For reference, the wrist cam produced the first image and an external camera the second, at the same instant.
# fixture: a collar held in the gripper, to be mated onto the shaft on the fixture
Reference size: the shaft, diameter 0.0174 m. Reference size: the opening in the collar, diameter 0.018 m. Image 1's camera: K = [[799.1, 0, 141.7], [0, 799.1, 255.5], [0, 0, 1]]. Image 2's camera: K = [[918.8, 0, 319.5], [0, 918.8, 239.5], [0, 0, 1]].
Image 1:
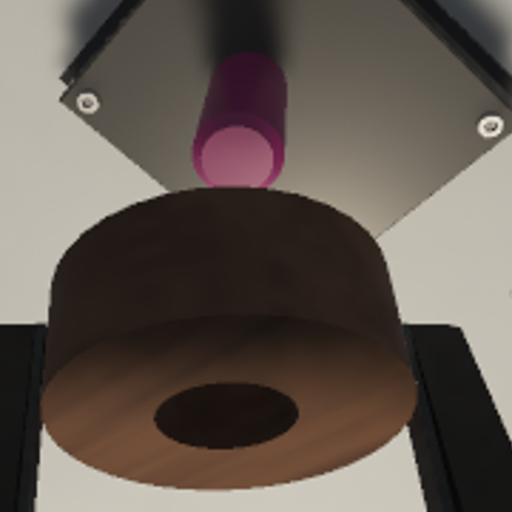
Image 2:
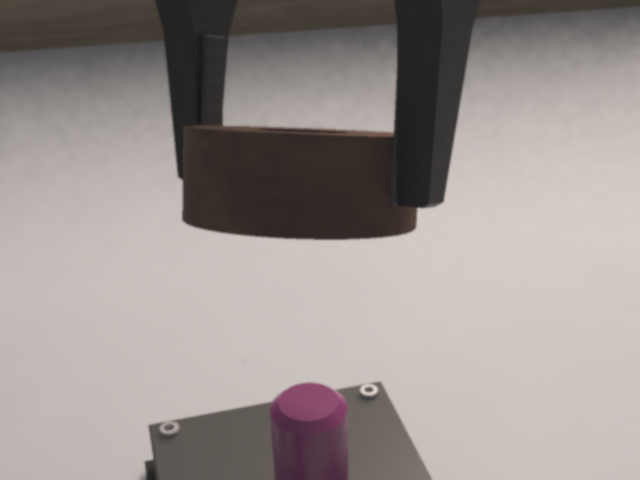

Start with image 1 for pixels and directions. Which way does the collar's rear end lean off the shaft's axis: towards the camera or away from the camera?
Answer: away

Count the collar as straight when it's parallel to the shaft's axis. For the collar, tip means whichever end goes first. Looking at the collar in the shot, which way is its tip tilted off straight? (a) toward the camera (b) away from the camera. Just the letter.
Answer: a
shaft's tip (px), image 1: (237, 160)
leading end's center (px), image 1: (217, 299)
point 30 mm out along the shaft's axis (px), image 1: (224, 243)
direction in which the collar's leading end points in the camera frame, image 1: [0.00, -0.78, 0.62]
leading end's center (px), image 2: (299, 222)
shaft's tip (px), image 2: (308, 401)
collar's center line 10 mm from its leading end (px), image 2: (301, 172)
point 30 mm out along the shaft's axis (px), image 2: (303, 286)
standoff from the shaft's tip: 44.9 mm
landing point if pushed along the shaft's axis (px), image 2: (307, 401)
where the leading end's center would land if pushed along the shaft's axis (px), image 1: (238, 159)

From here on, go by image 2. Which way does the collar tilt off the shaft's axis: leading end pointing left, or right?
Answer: left

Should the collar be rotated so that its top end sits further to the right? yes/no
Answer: no
